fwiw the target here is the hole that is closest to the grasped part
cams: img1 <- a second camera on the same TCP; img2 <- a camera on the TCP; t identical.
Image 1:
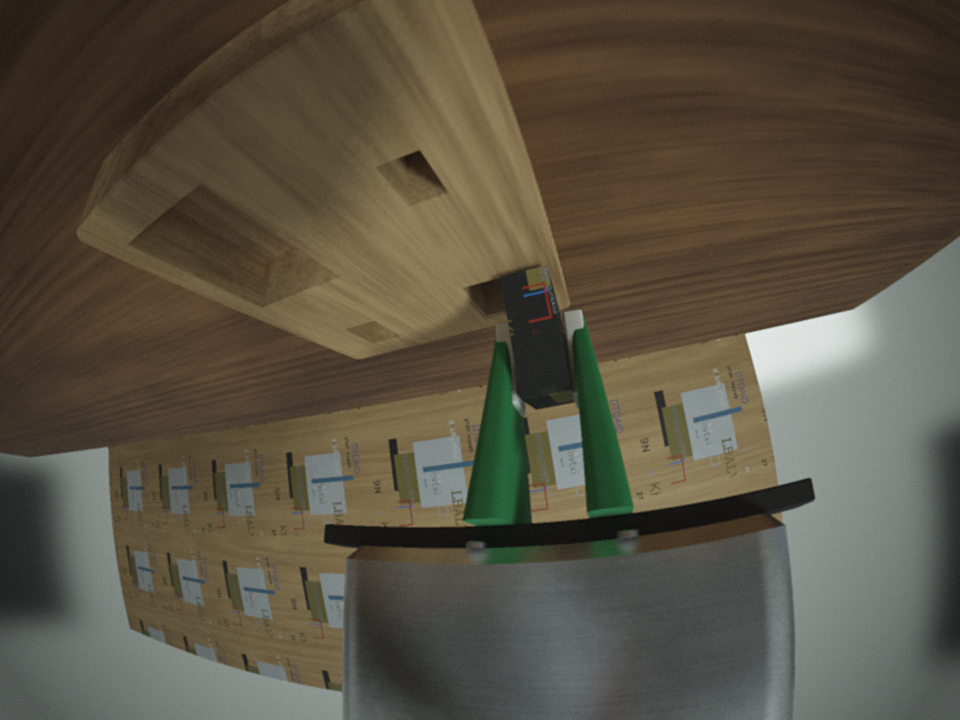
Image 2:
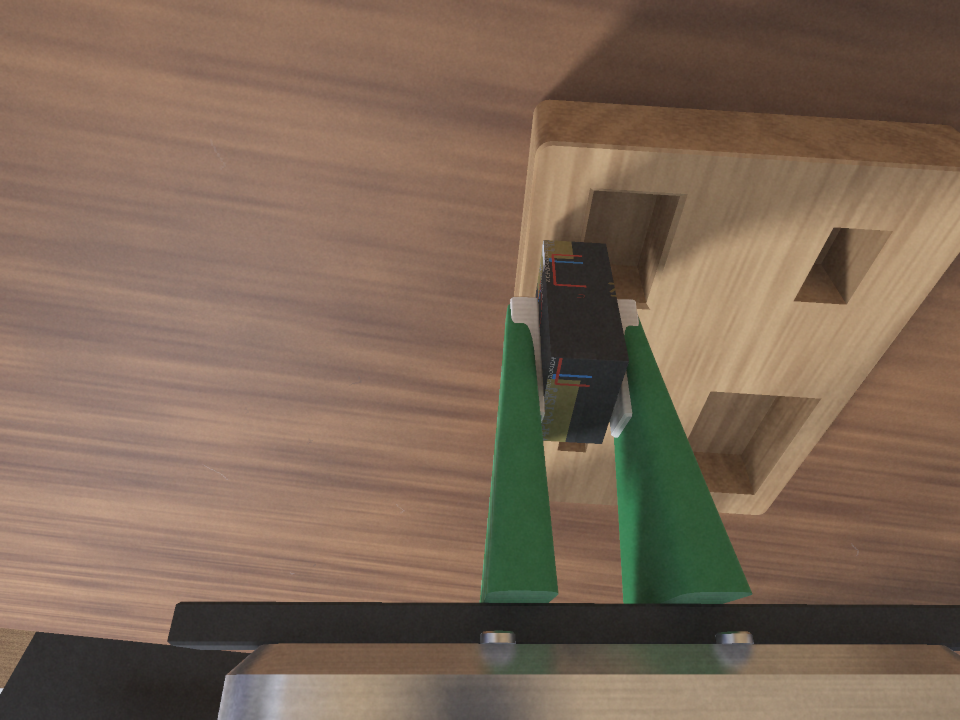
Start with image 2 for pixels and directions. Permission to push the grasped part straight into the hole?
No. Move the grasped part 13 mm right and 4 mm toward the camera. Then slide it straight in.

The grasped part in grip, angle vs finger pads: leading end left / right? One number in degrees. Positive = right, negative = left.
3
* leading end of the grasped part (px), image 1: (531, 287)
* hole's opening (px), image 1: (500, 298)
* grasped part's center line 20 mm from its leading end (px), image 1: (542, 348)
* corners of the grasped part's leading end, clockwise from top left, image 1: (500, 276), (546, 265), (557, 297), (518, 306)
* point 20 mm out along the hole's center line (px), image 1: (510, 355)
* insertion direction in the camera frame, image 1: [-0.14, -0.95, 0.27]
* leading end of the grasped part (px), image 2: (566, 285)
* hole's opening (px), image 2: (622, 253)
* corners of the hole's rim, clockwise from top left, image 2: (594, 193), (681, 198), (647, 306), (572, 301)
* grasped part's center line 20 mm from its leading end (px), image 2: (572, 346)
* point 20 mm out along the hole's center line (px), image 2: (635, 311)
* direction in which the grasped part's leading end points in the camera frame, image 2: [0.04, -0.72, 0.70]
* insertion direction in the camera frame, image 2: [0.05, -0.70, 0.71]
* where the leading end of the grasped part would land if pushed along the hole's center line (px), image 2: (565, 279)
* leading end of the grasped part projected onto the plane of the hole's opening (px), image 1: (529, 280)

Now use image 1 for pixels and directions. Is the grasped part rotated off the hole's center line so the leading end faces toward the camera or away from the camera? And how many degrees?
1 deg away

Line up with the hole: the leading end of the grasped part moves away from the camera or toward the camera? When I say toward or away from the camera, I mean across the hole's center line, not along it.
away

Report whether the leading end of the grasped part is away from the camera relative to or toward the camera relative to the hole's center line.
toward
